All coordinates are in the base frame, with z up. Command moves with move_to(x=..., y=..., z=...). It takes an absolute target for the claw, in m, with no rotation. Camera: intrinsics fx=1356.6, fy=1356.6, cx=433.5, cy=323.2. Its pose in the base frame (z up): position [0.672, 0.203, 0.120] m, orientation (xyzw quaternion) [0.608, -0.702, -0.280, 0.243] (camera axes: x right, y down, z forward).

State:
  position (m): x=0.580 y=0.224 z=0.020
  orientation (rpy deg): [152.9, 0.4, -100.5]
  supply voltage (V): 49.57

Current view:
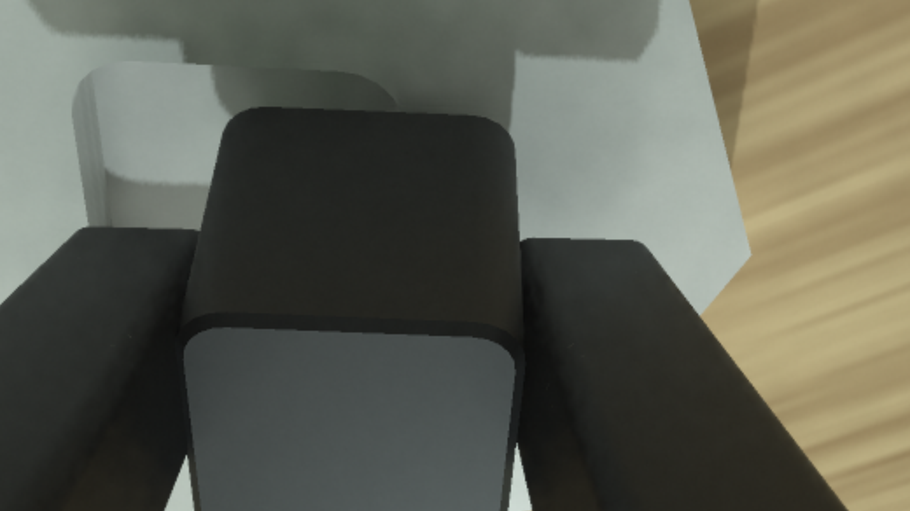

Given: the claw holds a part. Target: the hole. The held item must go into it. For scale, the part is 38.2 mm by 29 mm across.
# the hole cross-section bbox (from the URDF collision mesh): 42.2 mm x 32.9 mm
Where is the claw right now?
x=0.580 y=0.224 z=0.020

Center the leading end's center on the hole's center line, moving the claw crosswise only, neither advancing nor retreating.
move_to(x=0.583, y=0.237, z=0.020)

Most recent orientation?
[152.9, 0.4, -100.5]
